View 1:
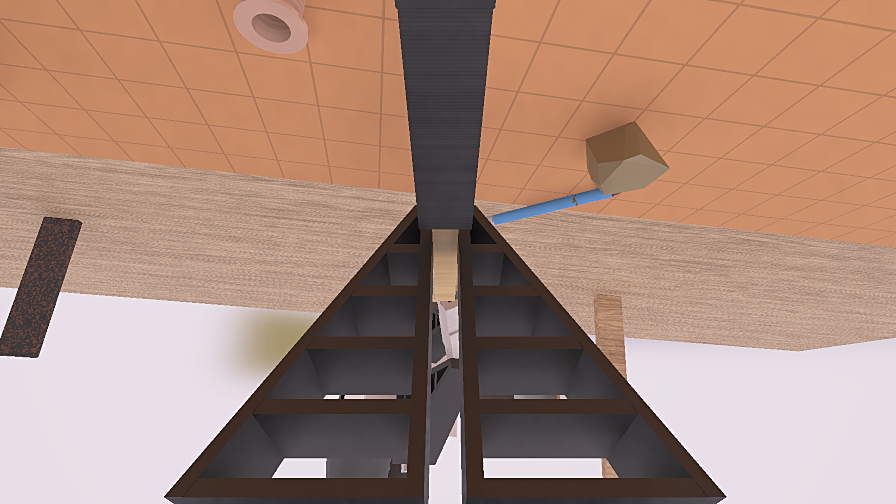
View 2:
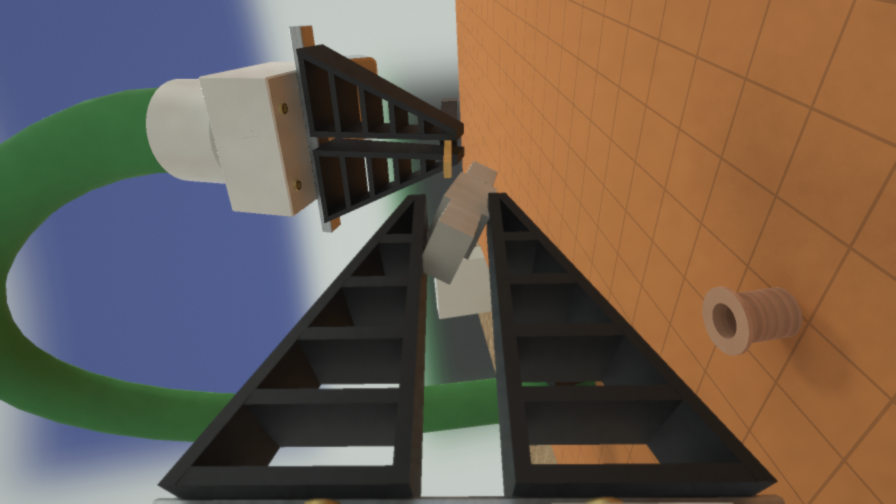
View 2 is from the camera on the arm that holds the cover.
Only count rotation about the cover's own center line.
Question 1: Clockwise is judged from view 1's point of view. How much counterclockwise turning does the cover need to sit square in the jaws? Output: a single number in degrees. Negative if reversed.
-25
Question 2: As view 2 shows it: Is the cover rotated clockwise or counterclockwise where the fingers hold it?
Clockwise
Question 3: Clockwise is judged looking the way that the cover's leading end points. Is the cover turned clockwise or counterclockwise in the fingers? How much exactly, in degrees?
25° clockwise
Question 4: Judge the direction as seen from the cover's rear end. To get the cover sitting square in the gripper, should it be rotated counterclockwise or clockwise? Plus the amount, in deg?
25° counterclockwise
